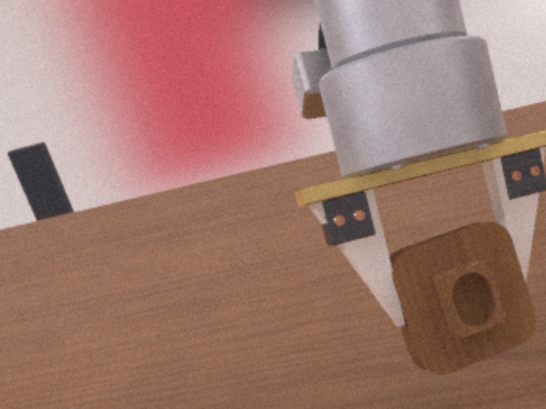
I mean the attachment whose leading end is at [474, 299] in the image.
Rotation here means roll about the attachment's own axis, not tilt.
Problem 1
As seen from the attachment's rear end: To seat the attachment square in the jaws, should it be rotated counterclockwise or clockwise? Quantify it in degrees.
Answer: Counterclockwise, 5°

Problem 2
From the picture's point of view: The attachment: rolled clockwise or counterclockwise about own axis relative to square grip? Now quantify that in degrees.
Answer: Counterclockwise, 5°

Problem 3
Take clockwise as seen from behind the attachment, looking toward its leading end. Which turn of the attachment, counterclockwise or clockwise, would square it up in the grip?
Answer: Counterclockwise
